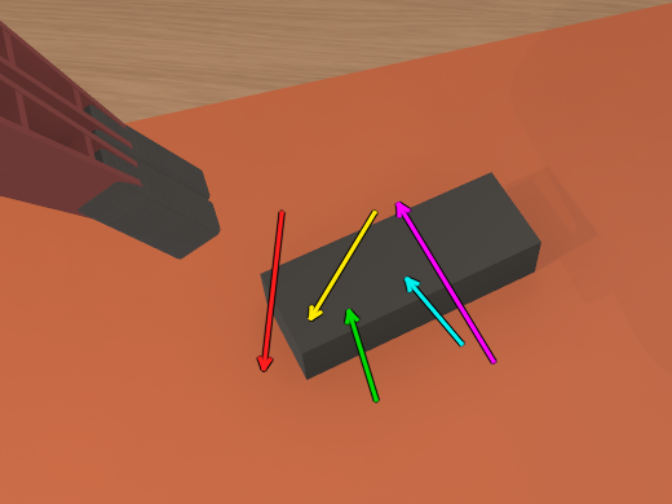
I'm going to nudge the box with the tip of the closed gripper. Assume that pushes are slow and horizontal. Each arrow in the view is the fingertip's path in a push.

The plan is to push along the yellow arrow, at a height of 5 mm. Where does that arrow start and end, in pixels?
From (374, 212) to (310, 318)

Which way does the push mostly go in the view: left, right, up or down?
down

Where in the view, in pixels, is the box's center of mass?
(401, 272)

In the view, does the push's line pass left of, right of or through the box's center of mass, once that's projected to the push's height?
Left of it

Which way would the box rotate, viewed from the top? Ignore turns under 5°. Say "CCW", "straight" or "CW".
CCW
